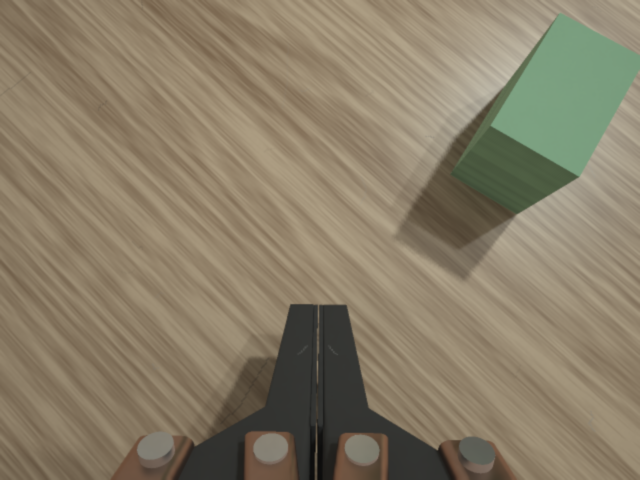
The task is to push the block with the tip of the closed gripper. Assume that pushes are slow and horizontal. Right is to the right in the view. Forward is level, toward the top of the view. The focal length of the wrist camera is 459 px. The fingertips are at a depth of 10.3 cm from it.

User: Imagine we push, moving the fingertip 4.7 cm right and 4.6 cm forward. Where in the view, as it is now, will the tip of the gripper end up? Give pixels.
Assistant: (511, 155)

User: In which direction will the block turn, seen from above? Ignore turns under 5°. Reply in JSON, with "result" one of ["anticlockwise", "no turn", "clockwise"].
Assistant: {"result": "no turn"}

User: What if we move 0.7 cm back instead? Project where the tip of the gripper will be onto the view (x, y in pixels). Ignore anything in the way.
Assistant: (316, 379)
